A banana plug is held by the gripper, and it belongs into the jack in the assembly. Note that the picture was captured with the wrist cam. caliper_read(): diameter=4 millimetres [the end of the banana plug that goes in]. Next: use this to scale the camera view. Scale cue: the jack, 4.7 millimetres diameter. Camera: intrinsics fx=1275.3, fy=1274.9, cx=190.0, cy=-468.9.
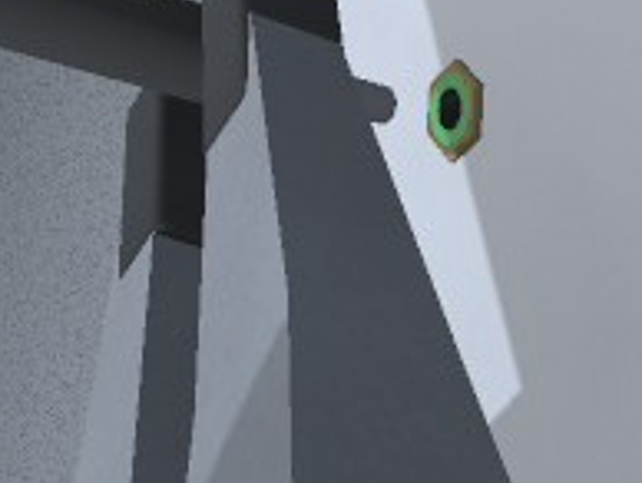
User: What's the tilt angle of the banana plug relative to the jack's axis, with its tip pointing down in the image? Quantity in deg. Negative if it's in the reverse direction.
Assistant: +4
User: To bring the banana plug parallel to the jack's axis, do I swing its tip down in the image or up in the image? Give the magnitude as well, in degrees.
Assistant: 4° up
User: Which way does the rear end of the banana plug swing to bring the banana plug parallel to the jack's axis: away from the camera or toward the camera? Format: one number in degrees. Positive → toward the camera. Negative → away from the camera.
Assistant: +6
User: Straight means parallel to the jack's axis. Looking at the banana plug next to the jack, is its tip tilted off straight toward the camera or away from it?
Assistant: Its tip is tilted off toward the camera.
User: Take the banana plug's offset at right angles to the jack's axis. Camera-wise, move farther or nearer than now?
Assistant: Farther
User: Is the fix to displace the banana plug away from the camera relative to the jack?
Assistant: Yes
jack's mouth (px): [449, 108]
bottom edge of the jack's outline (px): [447, 130]
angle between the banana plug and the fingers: 88°
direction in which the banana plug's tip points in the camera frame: [0.92, 0.34, 0.20]
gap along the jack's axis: 8.5 mm
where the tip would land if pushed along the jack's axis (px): [453, 120]
